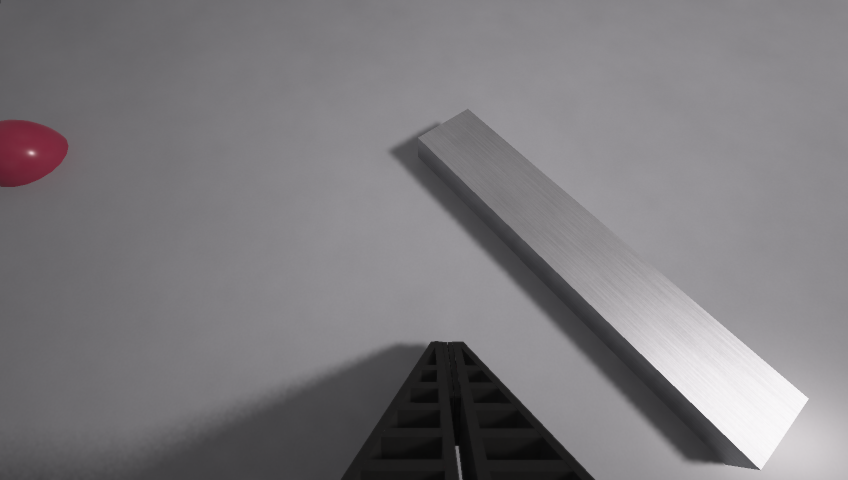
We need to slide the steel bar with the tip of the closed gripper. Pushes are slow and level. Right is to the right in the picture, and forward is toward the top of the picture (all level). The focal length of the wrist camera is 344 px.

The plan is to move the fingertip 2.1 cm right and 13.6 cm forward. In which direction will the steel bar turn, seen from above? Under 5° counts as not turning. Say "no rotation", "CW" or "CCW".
CW

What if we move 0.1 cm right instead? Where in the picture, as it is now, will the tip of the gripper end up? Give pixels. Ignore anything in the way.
(448, 362)
